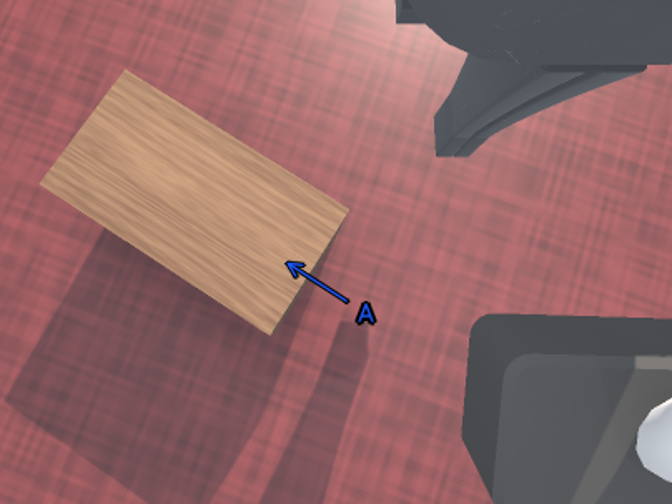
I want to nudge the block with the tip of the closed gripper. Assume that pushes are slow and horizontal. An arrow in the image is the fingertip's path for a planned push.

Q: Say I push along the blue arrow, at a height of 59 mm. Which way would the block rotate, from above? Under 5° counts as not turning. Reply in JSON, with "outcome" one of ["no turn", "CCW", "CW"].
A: {"outcome": "no turn"}
